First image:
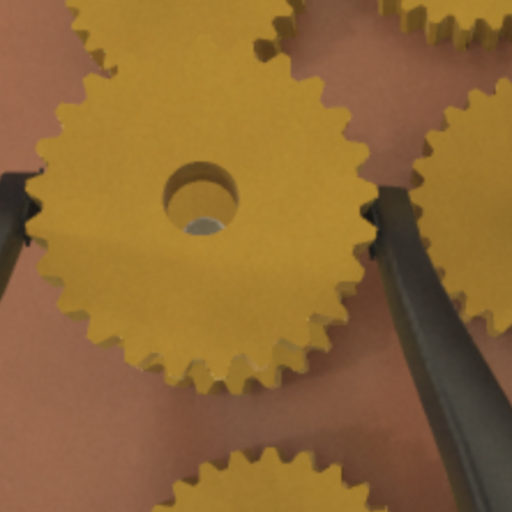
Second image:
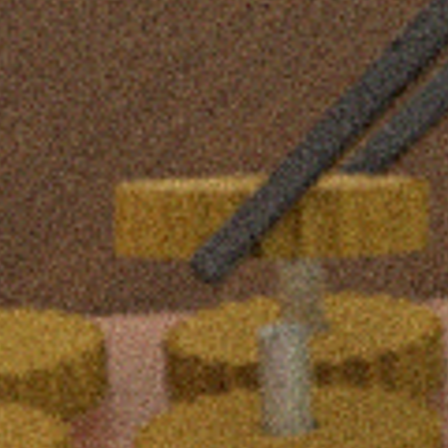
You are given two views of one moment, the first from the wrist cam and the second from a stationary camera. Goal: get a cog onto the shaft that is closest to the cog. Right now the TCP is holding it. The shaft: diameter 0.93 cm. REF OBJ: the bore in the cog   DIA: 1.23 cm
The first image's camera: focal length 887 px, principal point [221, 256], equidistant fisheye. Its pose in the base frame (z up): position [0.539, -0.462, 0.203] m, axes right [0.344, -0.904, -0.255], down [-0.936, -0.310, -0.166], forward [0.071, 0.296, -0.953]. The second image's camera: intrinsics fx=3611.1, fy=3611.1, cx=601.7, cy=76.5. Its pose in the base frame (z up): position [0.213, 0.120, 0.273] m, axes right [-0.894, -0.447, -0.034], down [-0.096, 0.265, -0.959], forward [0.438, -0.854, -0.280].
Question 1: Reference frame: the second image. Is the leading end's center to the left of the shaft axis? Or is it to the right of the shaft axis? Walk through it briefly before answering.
Leading end at [272, 249], shaft at [282, 328]
Gap along the axis ≈ 14.3 mm
Pushed straight on, it lands at [276, 324]
Its miss has a component of 5.0 px left
Scale that way ≈ 5.45 px/mm
Offset = 5.0 / 5.45 = 0.9 mm
Answer: left
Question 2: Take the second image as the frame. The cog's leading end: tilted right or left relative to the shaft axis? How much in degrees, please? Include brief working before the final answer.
Leading end at [272, 249]
10 mm back along its center line: [271, 195]
If it were straight, that would be at [269, 196]
The difference has a component of 2.3 px right
At about 5.47 px/mm, that's 2.3 / 5.47 = 0.4 mm
Its tail end leans asin(0.4 / 10) = 2° that way, so its leading end points left
Answer: 2° left
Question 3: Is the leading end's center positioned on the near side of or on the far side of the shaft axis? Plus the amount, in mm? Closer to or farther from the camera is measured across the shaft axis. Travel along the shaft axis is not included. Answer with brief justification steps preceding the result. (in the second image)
The second image: leading end at [272, 249], shaft at [282, 328]
The first image: leading end at [202, 215], shaft at [204, 240]
Let g be the gap along the axis, d the offset away from the second image's camera, and s the offset to the right in the second image
s ≈ -0.9 mm
In the second image it looks 14.5 mm out along the axis: 0.97 g + 0.26 d = 14.5
In the first image it looks 2.8 mm across the axis (right is positive): 0.85 d - 0.52 s = 2.8
Solving: g = 14.2 mm, d = 2.7 mm
Answer: 2.7 mm to the far side
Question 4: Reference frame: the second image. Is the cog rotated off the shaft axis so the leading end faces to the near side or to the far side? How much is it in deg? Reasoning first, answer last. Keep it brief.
If it were straight, the cog would be seen about 76° from end-on
It's seen about 86° from end-on
Its tail end leans 86 - 76 = 10° to the far side, so its leading end points to the near side
Answer: 10° to the near side
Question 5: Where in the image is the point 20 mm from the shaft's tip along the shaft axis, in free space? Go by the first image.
[181, 216]
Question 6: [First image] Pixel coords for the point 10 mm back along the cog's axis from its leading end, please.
[201, 201]
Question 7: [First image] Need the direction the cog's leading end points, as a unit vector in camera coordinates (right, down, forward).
[-0.01, 0.18, 0.98]
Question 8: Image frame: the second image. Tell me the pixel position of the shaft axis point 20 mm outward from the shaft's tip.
[276, 222]
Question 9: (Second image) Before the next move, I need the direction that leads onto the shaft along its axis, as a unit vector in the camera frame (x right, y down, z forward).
[0.04, 0.98, 0.20]
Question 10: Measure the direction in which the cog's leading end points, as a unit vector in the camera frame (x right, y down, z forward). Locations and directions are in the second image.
[0.01, 1.00, 0.02]
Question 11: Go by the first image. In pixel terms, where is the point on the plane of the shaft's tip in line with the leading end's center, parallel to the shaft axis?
[216, 232]
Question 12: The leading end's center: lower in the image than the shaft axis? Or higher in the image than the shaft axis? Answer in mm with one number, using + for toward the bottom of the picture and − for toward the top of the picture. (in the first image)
-1.5
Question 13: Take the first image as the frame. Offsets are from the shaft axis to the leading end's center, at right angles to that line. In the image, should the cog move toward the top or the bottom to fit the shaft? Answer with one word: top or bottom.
bottom
